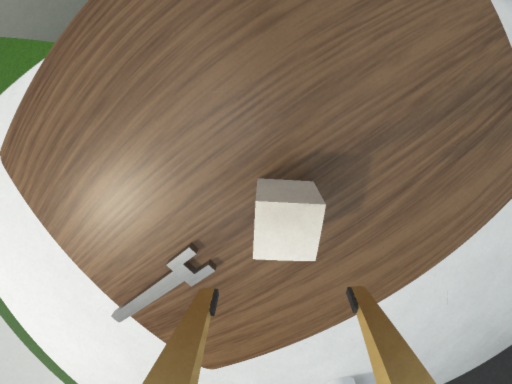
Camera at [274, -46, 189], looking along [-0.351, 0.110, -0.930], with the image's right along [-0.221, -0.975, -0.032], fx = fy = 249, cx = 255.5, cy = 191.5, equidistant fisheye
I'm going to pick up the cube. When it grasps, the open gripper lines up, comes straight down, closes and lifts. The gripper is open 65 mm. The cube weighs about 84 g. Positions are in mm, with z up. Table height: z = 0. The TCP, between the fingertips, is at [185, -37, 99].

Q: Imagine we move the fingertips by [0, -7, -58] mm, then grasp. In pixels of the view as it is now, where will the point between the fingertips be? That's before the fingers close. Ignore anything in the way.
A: [288, 231]

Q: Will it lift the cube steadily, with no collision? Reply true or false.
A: true

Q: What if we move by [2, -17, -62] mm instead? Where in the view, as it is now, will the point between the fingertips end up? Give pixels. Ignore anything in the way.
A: [301, 223]

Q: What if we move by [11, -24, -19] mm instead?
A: [322, 244]
